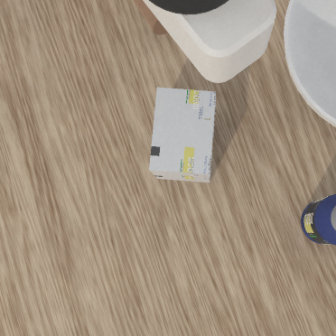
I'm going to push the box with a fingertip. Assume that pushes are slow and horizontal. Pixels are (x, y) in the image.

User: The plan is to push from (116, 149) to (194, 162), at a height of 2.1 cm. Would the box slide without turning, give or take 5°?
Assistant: No.
